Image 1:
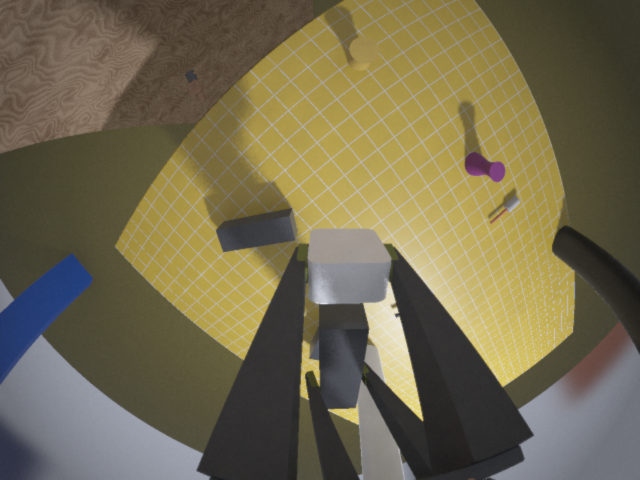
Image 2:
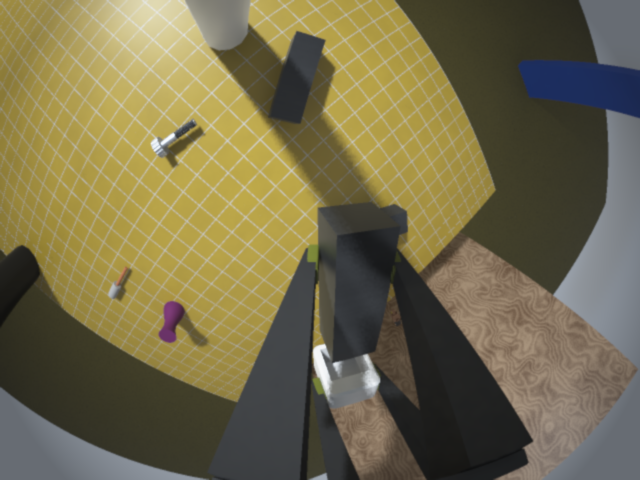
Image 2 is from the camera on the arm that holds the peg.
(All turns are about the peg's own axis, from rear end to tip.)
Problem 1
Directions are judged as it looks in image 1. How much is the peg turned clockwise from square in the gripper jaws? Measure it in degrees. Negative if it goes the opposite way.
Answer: 17
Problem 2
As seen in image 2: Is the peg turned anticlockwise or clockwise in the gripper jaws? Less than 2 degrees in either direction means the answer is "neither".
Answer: Anticlockwise
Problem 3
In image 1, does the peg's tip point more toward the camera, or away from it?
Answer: Toward
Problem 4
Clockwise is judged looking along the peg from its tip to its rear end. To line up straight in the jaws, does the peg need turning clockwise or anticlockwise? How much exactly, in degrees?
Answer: 17 degrees anticlockwise
